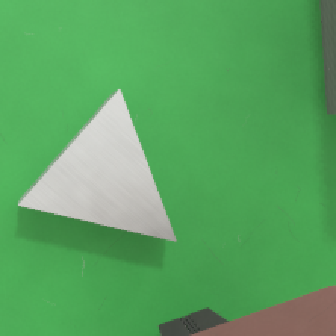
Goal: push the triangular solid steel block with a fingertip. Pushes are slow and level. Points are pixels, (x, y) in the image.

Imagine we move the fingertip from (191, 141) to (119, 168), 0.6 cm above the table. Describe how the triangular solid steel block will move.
It slides along with almost no turn.
